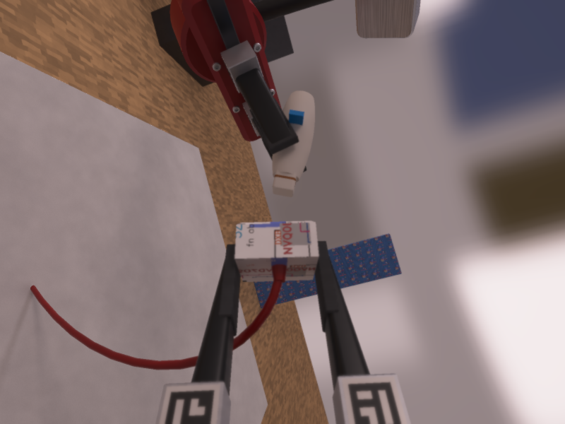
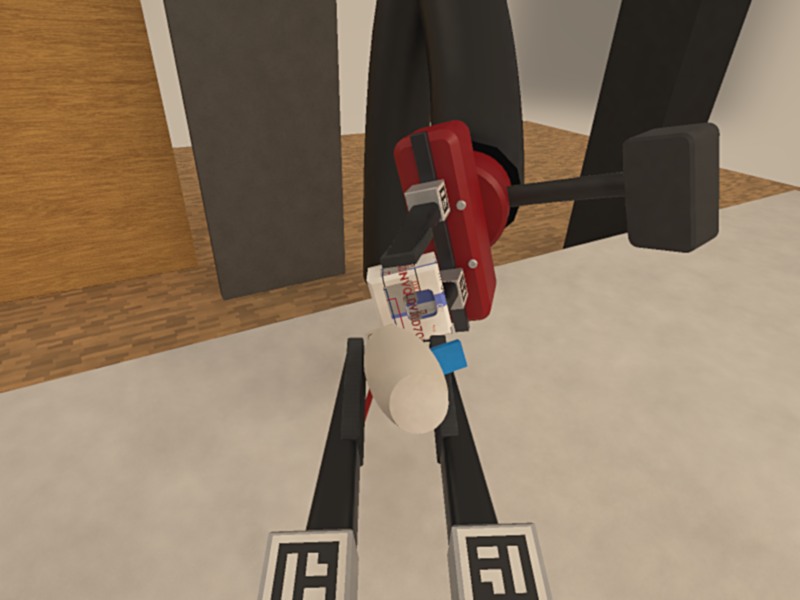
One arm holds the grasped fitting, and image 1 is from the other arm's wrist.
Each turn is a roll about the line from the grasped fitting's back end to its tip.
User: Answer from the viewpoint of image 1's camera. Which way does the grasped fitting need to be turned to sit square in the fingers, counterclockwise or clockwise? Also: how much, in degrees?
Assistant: Counterclockwise, 15°
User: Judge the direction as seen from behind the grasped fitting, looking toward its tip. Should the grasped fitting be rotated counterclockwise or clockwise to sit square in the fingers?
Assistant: Clockwise
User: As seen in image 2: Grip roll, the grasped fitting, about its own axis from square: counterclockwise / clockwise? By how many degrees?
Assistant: Counterclockwise, 15°
